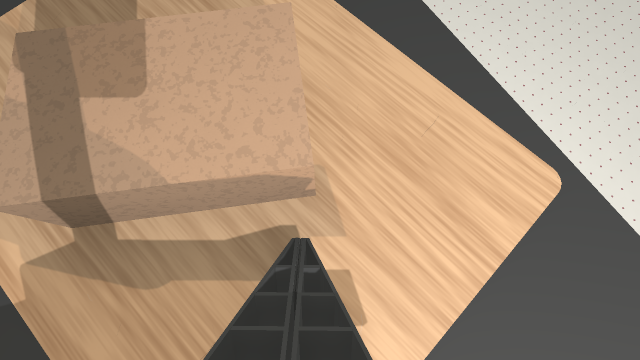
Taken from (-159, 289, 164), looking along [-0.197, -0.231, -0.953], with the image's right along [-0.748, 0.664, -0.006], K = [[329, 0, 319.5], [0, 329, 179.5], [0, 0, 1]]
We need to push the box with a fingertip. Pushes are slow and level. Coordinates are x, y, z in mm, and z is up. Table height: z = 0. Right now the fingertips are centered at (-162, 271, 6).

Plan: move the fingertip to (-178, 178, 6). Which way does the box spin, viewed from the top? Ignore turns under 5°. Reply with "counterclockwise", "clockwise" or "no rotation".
counterclockwise

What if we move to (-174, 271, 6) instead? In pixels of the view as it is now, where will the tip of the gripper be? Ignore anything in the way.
(320, 233)

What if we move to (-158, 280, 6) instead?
(306, 272)
